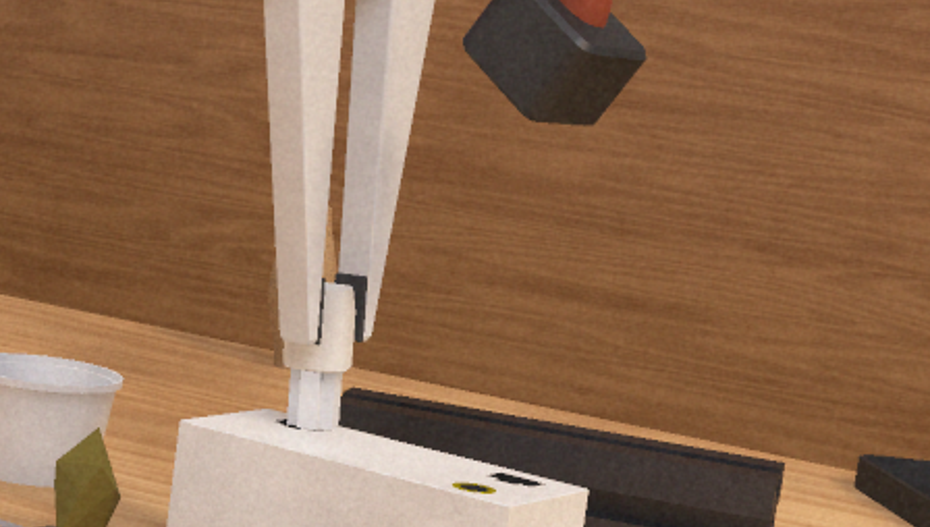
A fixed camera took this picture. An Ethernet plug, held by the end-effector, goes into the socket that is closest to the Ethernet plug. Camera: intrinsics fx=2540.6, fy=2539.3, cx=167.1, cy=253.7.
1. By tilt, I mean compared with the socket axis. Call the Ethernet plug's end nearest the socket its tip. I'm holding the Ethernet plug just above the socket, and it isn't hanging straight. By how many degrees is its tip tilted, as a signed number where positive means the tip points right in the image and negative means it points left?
3°

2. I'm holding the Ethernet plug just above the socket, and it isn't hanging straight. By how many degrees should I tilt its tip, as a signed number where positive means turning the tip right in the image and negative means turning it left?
-3°

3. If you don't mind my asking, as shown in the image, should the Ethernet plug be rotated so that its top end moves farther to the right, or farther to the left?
Its top end should move 3° farther to the right.

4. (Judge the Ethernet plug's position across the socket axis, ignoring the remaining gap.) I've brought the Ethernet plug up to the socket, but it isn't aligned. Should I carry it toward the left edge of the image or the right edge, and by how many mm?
The left edge, 2.8 mm
